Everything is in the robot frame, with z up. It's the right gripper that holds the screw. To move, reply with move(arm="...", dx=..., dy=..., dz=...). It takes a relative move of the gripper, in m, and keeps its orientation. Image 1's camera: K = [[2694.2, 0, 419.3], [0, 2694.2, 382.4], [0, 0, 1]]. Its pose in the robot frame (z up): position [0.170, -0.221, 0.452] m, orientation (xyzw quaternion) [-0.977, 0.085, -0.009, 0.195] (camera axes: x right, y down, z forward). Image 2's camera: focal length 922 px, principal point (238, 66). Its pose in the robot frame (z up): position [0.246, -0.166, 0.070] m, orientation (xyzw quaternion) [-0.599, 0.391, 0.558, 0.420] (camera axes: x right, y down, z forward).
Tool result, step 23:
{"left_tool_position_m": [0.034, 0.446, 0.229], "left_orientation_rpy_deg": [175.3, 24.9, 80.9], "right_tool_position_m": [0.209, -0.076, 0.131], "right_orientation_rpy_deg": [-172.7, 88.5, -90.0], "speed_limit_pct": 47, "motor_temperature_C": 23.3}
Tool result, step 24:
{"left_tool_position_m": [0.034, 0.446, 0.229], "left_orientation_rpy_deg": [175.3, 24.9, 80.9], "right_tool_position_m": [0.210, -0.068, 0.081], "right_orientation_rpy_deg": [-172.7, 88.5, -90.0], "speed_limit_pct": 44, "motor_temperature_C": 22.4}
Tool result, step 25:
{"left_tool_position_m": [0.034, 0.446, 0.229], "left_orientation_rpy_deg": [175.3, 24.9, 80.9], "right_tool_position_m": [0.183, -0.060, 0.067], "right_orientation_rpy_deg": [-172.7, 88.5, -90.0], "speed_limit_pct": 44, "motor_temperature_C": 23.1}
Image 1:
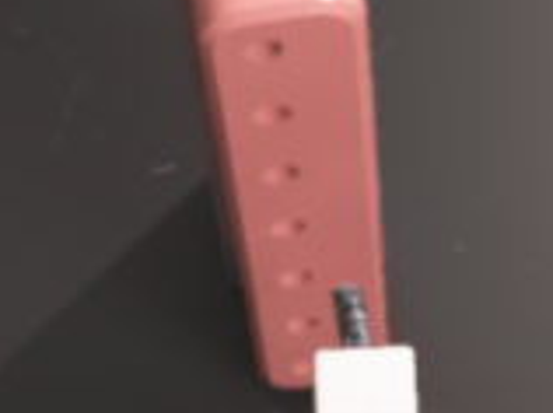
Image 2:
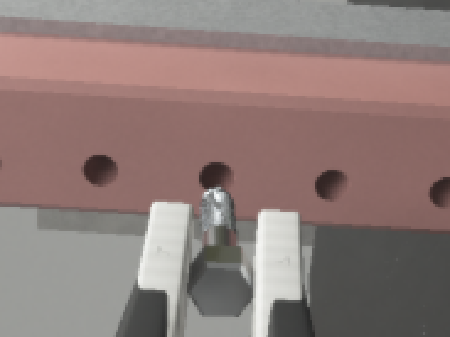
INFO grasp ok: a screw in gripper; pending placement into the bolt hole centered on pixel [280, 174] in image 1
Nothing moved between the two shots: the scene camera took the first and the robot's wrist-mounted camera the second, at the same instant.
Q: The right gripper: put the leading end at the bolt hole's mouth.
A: move(arm="right", dx=-0.007, dy=0.022, dz=0.000)

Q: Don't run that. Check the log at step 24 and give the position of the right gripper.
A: [0.210, -0.068, 0.081]

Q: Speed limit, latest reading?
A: 44%
